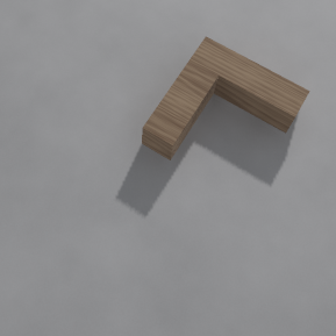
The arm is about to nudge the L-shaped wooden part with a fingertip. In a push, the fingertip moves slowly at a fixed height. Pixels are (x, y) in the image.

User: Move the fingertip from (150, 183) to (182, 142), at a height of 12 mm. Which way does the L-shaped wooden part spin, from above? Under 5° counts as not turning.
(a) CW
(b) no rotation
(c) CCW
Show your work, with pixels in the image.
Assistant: In the image, it goes mostly up.
The center of mass is at (217, 95).
The push's line passes through the center of mass.
Pushing up, through the center of mass, slides it with almost no turn.
Answer: b
